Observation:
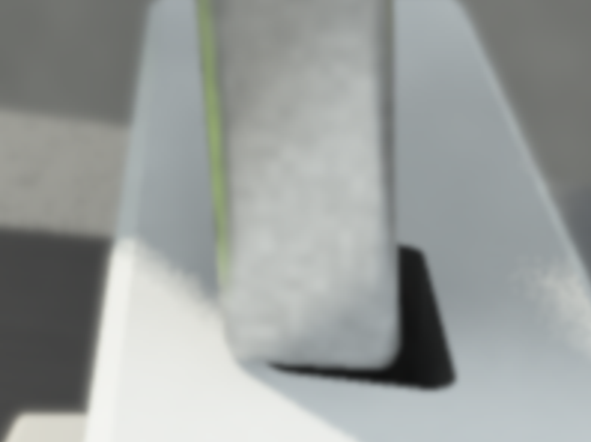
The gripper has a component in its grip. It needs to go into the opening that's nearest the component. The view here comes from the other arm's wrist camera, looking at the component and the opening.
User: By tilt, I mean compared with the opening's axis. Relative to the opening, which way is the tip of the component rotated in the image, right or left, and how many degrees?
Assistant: Right, 4.5 degrees

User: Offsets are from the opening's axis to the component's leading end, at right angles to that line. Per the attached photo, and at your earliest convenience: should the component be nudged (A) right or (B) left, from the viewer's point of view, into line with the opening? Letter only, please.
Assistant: A
